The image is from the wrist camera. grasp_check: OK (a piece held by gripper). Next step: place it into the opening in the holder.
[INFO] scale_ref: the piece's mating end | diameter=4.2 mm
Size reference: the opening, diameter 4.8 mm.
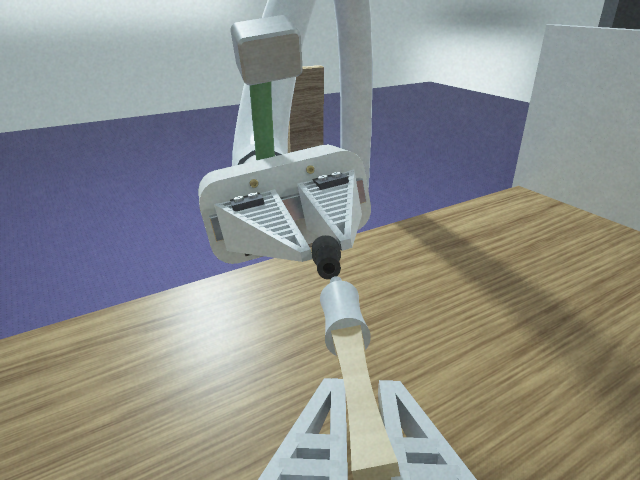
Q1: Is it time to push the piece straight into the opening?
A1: Not yet. Shift the piece 2 mm to the left and 6 mm away from the viewer. Then push it straight in.
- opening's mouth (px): (328, 268)
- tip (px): (336, 281)
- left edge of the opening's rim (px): (322, 269)
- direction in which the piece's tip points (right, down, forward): [-0.05, -0.32, 0.95]
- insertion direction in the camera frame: [-0.04, -0.31, 0.95]
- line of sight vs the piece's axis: 25°
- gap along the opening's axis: 25 mm
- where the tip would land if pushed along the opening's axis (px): (330, 254)
